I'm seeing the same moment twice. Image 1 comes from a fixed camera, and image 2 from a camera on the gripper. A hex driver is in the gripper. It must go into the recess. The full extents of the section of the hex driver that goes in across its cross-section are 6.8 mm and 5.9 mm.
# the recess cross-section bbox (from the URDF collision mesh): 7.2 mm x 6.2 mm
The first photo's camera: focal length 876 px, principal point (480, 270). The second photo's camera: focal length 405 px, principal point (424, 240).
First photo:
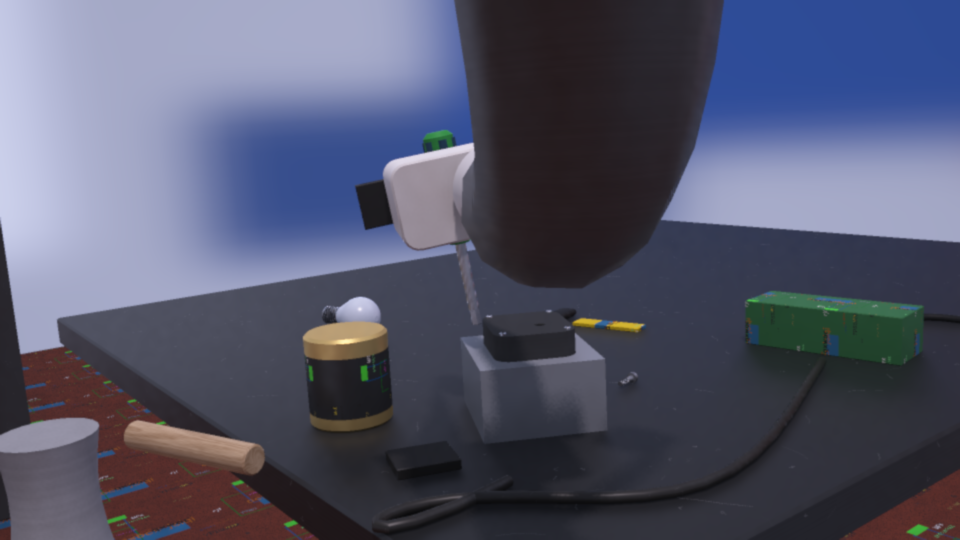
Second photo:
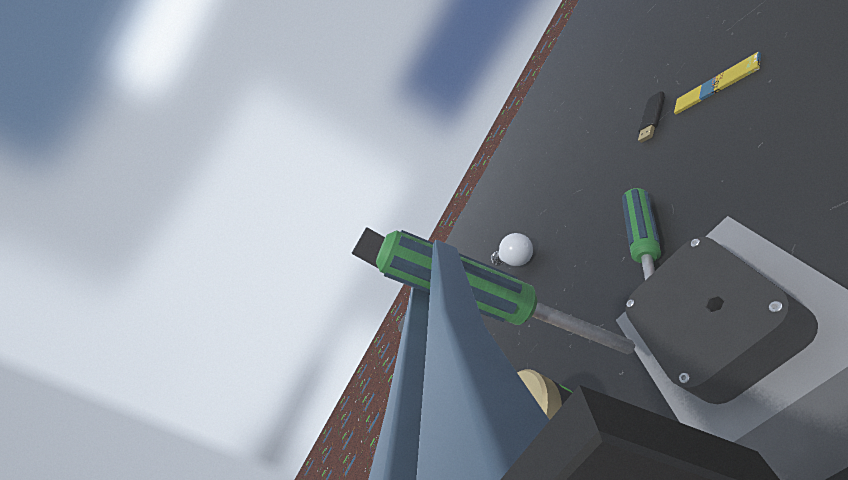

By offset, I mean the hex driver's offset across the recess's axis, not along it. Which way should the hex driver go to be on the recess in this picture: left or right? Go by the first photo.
right
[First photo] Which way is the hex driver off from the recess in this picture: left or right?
left
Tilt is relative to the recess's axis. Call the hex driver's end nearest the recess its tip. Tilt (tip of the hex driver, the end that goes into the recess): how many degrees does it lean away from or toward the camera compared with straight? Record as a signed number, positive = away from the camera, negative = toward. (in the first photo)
2°
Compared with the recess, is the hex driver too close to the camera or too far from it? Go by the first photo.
Too far
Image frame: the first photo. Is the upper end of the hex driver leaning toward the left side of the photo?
Yes
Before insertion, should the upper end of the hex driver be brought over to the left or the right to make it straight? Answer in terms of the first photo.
right
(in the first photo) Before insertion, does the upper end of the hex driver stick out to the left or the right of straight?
left
